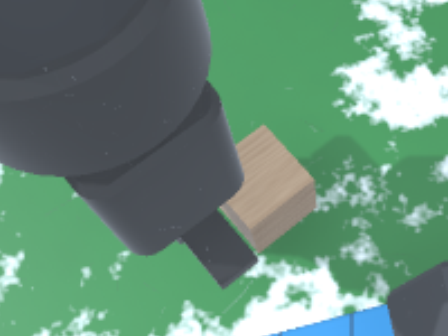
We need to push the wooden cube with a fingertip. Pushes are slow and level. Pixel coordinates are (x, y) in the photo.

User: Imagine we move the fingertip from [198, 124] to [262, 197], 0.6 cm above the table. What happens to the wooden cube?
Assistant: It slides along with almost no turn.
